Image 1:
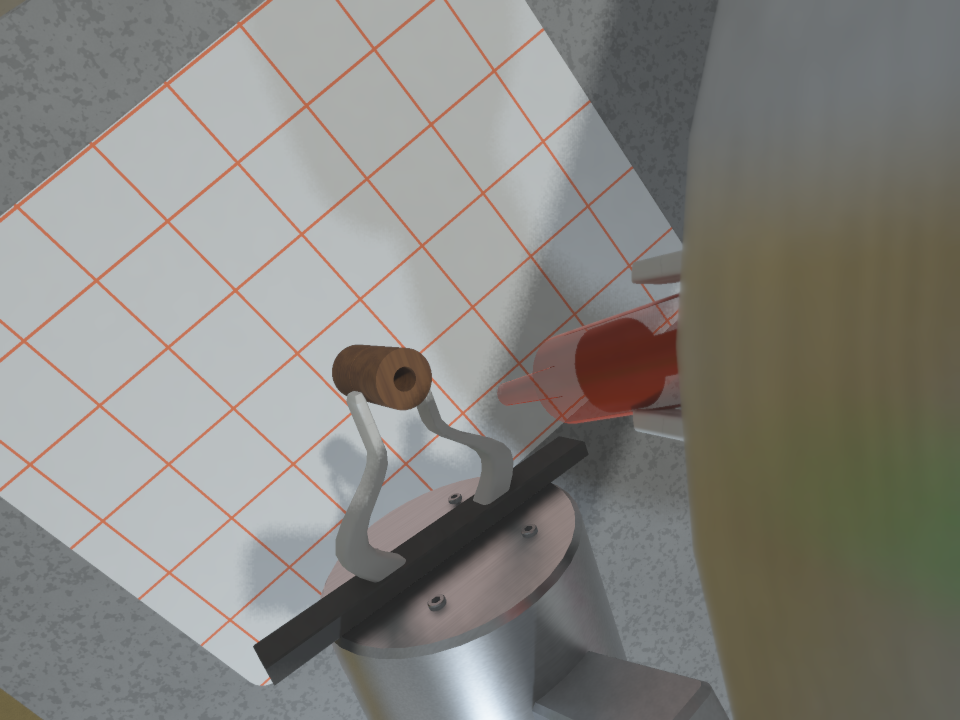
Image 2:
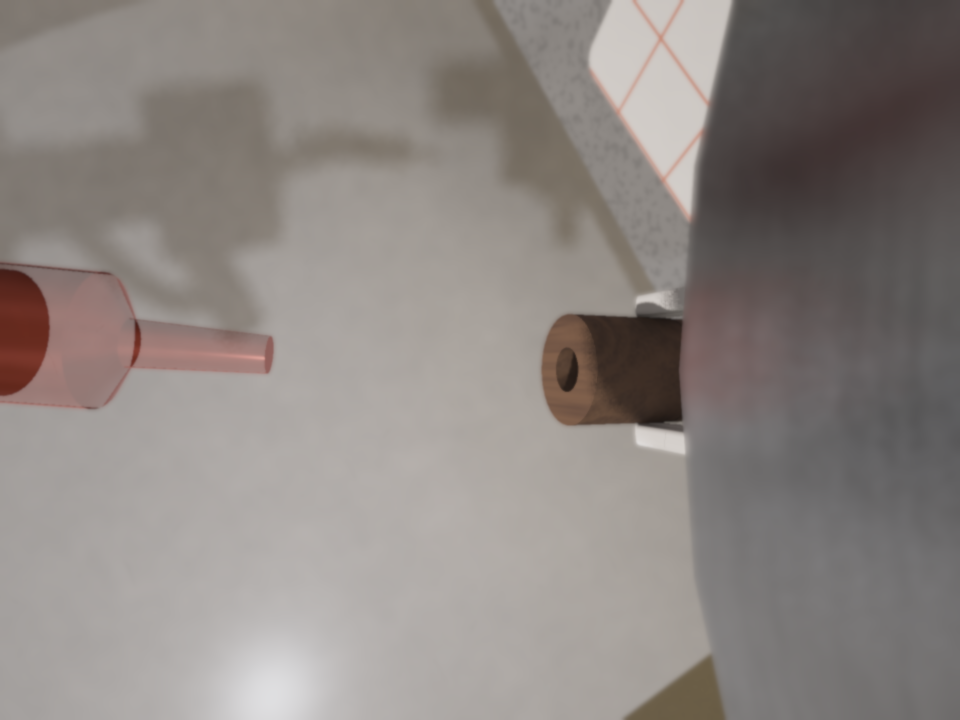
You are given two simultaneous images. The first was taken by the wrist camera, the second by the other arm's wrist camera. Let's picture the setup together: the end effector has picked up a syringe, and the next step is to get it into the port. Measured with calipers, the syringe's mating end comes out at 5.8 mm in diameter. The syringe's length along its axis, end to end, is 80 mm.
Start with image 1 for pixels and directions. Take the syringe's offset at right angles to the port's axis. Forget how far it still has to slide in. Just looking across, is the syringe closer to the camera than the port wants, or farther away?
farther away
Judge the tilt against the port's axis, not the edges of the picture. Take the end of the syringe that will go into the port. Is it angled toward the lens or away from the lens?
Away from the lens
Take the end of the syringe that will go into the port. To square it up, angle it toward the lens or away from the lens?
Toward the lens
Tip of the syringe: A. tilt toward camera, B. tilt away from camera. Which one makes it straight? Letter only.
A
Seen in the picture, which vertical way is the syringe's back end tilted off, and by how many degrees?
Up, 14°
